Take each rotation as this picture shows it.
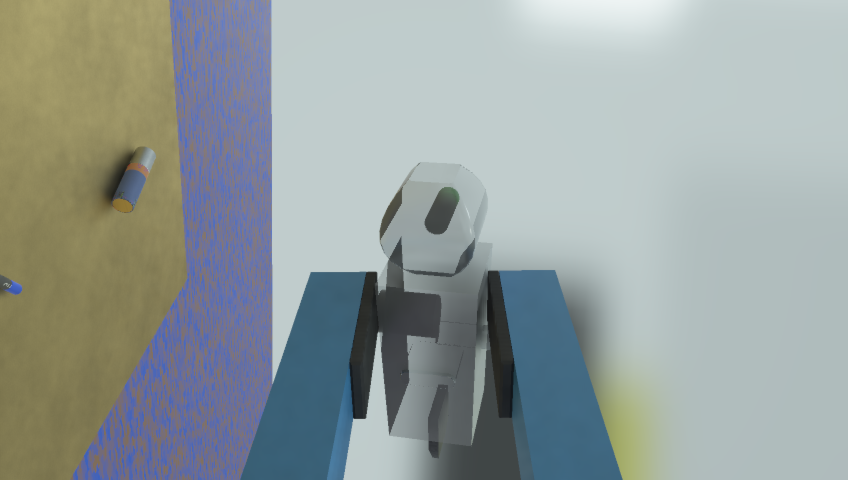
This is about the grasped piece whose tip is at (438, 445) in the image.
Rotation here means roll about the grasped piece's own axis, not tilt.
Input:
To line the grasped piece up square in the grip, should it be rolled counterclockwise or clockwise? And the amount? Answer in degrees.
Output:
11° counterclockwise
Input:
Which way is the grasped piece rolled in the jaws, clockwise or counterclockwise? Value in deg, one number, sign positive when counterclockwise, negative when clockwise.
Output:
-11
